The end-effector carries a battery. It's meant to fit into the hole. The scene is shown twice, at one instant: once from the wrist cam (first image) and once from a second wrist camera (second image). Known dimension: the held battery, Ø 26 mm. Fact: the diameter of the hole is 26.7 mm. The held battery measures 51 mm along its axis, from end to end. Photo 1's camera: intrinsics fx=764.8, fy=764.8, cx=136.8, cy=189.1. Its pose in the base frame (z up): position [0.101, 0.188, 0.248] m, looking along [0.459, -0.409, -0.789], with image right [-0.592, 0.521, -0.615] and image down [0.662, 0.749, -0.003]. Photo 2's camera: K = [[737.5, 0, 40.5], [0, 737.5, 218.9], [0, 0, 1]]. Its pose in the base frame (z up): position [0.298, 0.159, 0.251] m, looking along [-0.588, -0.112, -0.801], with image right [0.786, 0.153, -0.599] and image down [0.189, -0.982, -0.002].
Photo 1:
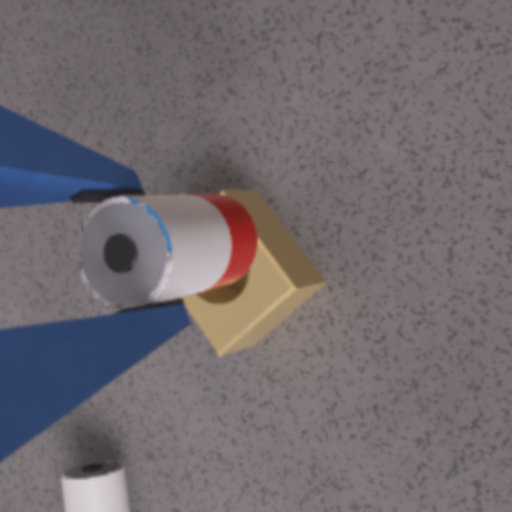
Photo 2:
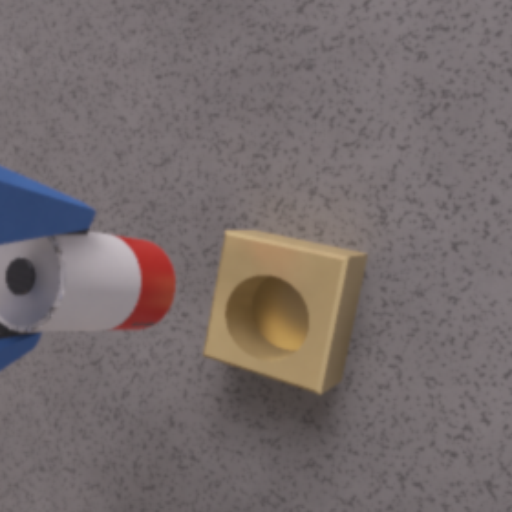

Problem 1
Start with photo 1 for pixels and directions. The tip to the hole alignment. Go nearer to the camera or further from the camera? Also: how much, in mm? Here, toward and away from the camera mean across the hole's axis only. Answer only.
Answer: Further, 25.5 mm
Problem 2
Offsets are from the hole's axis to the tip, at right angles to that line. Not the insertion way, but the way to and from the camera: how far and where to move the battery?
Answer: 25.5 mm farther from the camera
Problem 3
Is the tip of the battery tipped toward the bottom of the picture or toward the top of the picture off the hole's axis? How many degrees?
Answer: Up, 1.6°
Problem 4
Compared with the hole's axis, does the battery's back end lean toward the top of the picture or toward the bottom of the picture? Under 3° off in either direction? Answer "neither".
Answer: neither
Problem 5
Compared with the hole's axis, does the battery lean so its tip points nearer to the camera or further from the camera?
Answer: Further
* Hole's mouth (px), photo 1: (215, 265)
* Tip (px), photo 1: (215, 239)
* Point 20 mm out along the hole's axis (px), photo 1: (182, 270)
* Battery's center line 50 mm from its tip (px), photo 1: (121, 253)
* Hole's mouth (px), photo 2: (265, 317)
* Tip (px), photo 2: (137, 284)
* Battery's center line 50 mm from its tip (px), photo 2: (21, 276)
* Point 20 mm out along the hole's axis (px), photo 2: (241, 324)
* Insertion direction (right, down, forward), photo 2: [0.60, 0.00, 0.80]
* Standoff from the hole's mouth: 38.5 mm
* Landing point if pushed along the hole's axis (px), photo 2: (194, 276)
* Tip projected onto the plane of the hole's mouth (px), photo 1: (278, 233)
